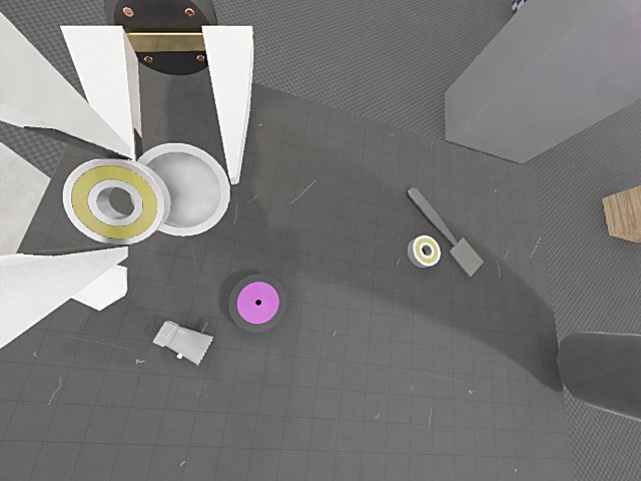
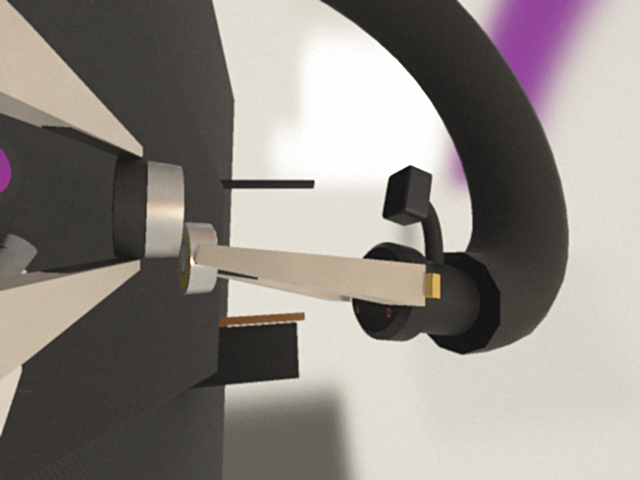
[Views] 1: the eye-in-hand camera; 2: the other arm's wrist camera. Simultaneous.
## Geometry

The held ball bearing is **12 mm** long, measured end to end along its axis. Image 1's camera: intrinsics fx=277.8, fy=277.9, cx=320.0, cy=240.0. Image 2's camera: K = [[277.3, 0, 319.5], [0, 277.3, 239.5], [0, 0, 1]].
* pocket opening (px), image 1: [181, 190]
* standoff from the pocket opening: 3.1 mm
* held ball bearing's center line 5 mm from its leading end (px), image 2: [193, 257]
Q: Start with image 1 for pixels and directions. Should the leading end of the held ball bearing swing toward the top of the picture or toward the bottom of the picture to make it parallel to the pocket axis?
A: down
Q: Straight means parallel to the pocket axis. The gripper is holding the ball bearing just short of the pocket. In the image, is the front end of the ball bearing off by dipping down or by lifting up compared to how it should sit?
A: up
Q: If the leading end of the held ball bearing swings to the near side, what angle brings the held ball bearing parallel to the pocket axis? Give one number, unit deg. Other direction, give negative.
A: +1
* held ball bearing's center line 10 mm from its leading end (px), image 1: [117, 202]
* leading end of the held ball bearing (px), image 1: [126, 200]
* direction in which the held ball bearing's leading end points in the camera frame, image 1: [-0.28, -0.24, 0.93]
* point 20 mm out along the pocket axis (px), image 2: [220, 215]
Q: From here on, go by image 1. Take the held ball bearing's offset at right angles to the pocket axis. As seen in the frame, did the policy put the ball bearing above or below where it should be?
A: Below
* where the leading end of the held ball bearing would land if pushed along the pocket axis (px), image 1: [129, 200]
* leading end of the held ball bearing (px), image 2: [183, 258]
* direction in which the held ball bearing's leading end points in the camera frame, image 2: [-0.80, -0.01, -0.59]
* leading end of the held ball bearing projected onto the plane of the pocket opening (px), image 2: [176, 258]
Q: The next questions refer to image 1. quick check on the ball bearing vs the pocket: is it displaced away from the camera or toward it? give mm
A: away from the camera, 22.6 mm
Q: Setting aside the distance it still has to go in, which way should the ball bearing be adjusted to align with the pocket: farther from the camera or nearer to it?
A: Nearer
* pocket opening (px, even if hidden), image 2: [178, 212]
